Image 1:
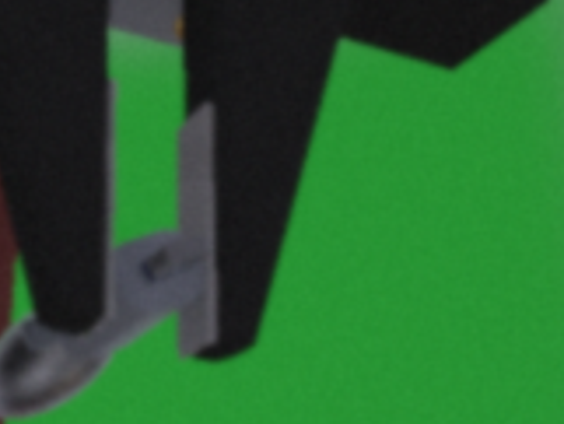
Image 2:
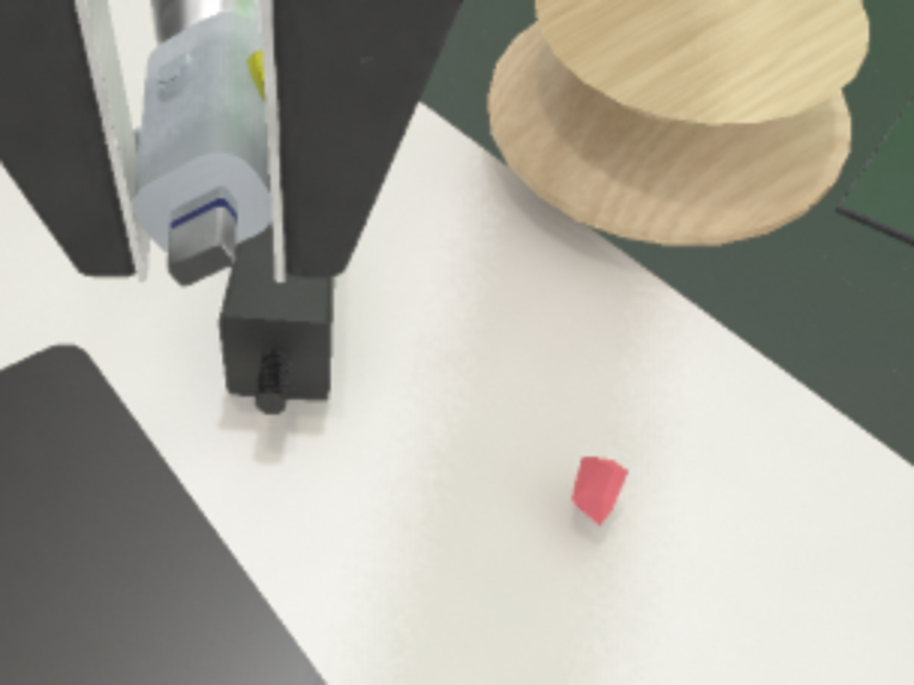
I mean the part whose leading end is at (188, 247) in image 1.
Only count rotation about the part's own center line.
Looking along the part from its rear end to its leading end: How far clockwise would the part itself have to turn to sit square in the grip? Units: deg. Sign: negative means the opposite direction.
-29
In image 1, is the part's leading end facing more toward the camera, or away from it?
toward
